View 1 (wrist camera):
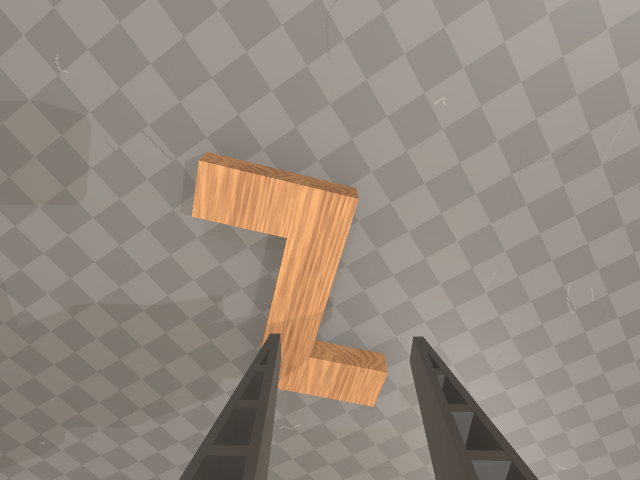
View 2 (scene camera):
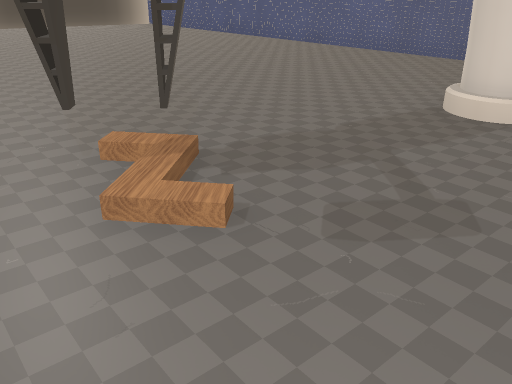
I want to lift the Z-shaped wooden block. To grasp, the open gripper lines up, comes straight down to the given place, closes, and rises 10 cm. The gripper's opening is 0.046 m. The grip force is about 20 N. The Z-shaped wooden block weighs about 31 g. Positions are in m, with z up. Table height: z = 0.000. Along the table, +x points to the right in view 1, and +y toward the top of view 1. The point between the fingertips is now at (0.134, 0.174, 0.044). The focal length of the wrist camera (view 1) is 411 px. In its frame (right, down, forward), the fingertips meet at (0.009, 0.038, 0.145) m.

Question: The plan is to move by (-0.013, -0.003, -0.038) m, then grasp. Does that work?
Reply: Yes

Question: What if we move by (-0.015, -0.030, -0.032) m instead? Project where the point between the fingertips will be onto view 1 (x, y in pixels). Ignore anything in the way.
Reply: (306, 351)

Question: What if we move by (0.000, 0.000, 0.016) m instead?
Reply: (348, 380)

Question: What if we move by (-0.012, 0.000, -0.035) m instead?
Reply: (315, 292)

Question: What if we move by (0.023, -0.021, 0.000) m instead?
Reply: (406, 392)

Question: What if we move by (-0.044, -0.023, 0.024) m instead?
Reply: (213, 452)

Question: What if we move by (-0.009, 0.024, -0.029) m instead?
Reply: (319, 248)

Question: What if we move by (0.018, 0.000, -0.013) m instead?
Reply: (391, 324)
